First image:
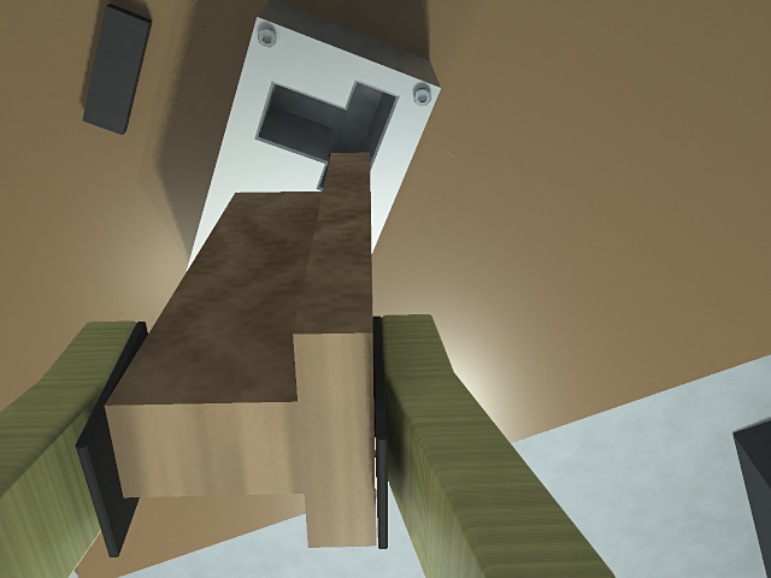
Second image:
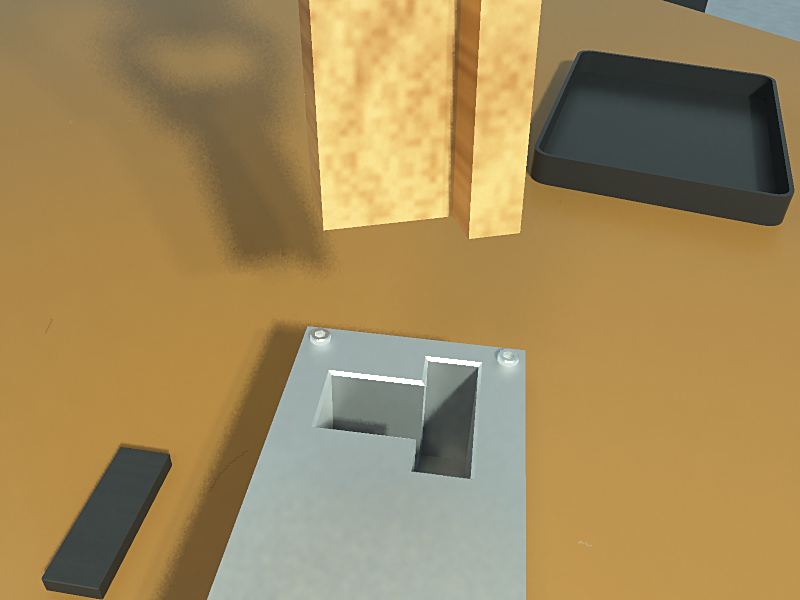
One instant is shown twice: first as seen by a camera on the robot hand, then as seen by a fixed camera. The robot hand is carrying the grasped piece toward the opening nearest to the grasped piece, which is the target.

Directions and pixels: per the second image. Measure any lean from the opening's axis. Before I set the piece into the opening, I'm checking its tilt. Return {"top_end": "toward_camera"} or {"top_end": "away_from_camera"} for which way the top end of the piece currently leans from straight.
{"top_end": "away_from_camera"}

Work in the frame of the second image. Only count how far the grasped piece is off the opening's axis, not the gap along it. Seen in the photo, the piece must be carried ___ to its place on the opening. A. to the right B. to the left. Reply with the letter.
A

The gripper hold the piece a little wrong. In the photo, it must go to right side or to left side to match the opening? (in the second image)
Right side

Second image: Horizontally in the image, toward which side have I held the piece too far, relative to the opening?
The left.

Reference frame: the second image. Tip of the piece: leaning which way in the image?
Right

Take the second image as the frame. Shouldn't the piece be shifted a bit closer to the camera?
No

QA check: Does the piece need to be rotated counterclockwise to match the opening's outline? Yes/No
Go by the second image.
No
